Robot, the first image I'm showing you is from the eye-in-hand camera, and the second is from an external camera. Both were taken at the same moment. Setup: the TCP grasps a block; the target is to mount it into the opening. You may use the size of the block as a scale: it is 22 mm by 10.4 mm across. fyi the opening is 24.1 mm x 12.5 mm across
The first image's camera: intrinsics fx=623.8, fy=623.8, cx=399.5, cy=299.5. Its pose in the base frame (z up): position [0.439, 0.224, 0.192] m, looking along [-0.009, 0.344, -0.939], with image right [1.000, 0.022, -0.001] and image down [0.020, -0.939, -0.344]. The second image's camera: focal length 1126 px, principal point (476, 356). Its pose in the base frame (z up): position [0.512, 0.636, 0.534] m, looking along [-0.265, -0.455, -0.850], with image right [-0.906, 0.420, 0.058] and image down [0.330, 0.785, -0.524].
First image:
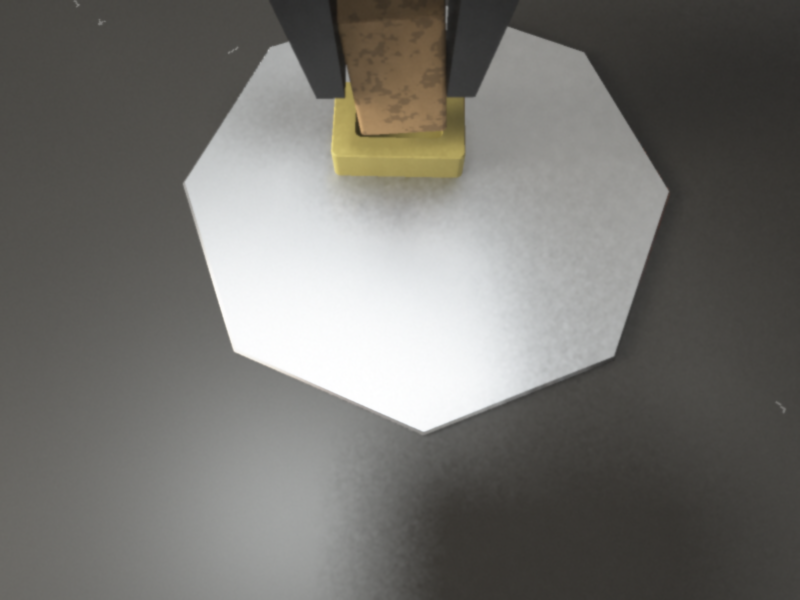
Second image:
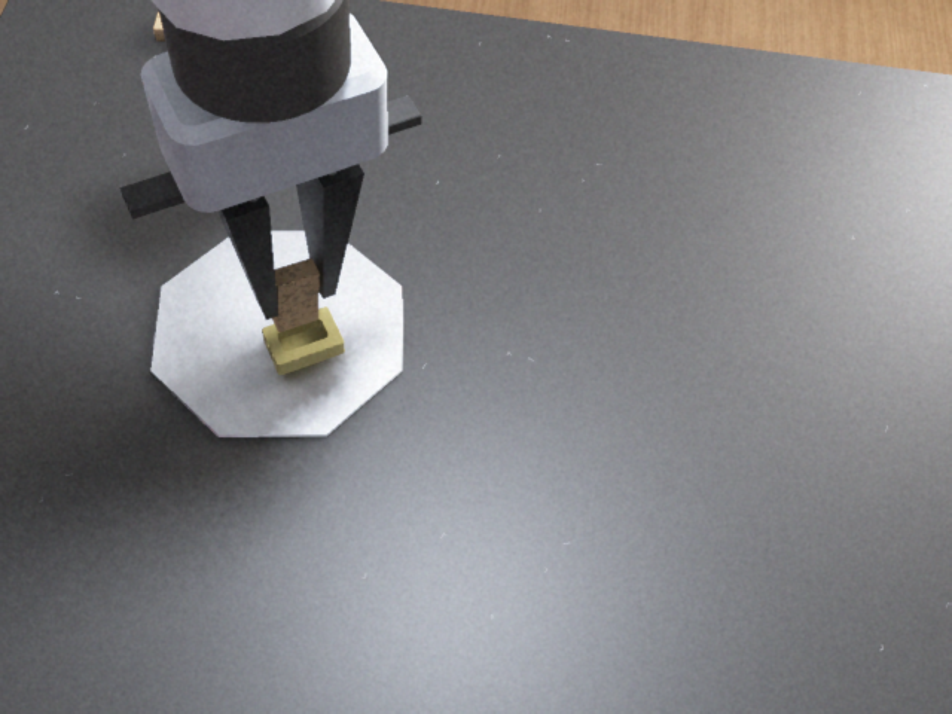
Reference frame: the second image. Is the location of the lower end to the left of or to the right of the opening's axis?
Left
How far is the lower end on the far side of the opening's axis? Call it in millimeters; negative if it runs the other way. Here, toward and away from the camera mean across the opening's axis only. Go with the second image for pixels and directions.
+5.1
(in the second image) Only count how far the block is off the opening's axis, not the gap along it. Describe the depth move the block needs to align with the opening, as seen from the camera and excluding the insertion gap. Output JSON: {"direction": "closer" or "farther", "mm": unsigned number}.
{"direction": "closer", "mm": 5.1}
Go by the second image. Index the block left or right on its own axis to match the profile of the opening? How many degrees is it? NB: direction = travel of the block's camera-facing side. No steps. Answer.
2° left
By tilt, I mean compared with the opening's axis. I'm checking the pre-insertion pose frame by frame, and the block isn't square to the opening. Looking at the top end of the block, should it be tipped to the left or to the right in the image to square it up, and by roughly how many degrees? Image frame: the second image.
To the left, about 4°
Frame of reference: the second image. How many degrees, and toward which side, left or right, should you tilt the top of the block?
4 degrees, left
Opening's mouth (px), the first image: (399, 118)
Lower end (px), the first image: (403, 116)
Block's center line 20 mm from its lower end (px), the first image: (397, 62)
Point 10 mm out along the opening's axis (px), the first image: (399, 94)
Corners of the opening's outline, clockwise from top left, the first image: (356, 99), (443, 100), (443, 138), (354, 136)
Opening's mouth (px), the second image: (302, 335)
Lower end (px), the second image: (295, 318)
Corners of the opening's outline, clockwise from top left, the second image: (276, 333), (320, 318), (329, 336), (284, 352)
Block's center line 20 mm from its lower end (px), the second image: (294, 294)
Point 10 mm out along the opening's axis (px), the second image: (301, 324)
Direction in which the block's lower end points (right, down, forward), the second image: [-0.12, 0.55, 0.83]
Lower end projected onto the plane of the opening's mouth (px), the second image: (296, 327)
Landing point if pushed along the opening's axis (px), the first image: (403, 135)
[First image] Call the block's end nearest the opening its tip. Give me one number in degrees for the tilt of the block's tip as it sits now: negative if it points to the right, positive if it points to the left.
-4°
